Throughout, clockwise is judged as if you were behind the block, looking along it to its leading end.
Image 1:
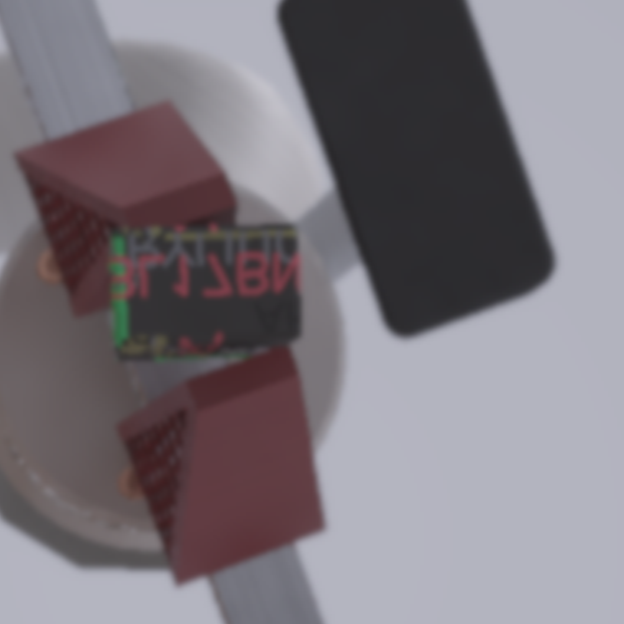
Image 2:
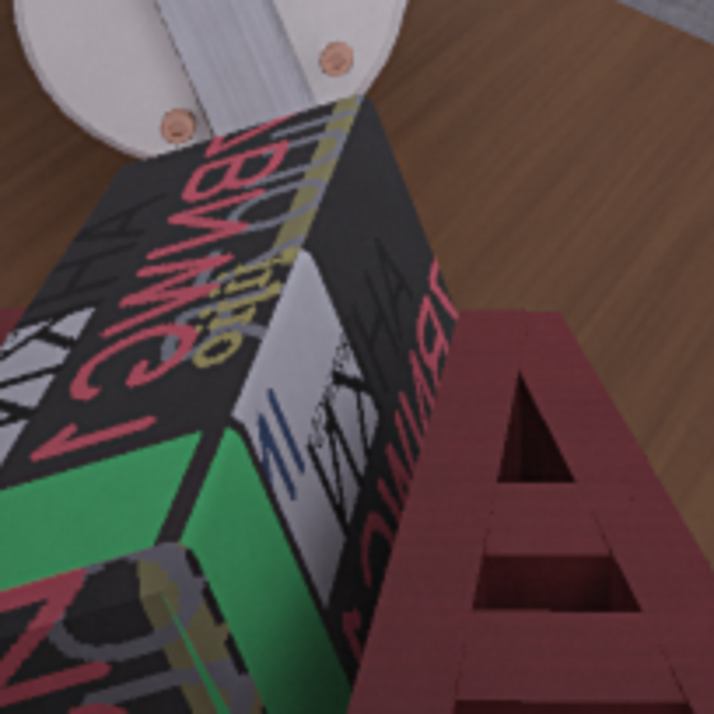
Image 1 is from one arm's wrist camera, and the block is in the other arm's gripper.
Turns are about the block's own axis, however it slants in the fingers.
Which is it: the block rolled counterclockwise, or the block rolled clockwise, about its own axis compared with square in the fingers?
Counterclockwise
